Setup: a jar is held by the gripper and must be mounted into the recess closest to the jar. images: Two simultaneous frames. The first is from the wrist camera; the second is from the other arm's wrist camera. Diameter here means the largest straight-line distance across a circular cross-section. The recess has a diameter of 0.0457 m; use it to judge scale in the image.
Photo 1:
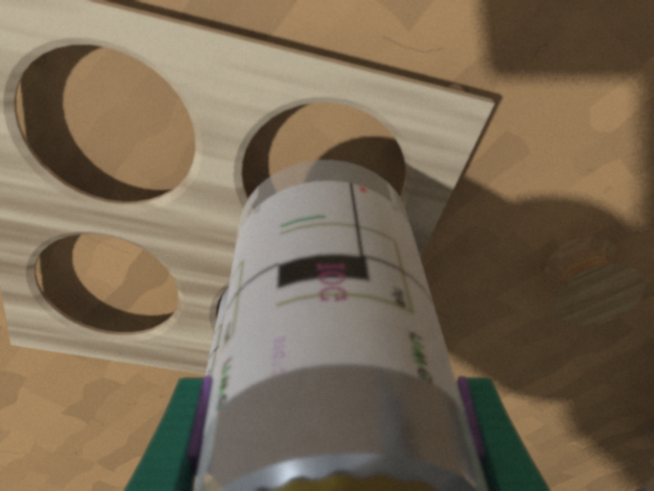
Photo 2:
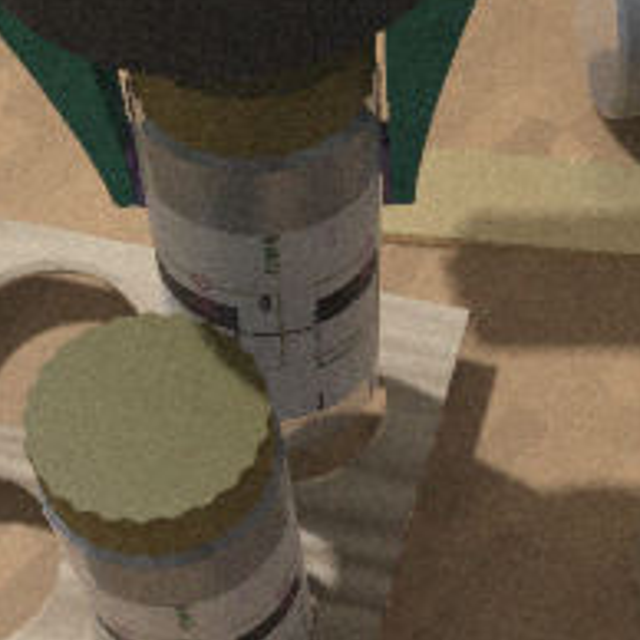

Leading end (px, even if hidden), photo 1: (323, 231)
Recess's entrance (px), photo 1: (323, 182)
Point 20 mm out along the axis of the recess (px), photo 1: (323, 226)
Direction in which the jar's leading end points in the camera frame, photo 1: [-0.04, -0.59, 0.81]
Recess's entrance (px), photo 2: (285, 393)
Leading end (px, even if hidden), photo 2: (279, 372)
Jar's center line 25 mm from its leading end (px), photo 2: (272, 294)
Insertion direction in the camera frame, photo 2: [0.01, 0.41, 0.91]
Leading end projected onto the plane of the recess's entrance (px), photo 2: (285, 413)
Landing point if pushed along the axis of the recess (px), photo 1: (324, 197)
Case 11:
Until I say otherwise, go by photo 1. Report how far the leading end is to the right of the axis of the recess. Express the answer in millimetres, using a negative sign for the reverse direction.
0
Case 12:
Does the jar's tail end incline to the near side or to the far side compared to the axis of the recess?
Near side
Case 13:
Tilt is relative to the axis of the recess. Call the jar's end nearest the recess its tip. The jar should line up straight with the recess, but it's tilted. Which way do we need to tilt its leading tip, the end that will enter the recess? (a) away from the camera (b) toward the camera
b
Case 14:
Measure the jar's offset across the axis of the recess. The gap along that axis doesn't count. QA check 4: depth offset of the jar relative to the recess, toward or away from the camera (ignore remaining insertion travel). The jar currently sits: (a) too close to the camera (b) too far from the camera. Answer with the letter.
b
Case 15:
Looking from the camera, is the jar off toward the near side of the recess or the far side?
Far side
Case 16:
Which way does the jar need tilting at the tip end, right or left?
Right
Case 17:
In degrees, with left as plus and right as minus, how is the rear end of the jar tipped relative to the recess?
-2°
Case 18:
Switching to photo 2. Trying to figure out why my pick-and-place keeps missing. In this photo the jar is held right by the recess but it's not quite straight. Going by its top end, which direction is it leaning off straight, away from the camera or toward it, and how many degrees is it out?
Away from the camera, 3°
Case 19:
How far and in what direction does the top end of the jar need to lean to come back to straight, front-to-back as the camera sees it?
3° toward the camera
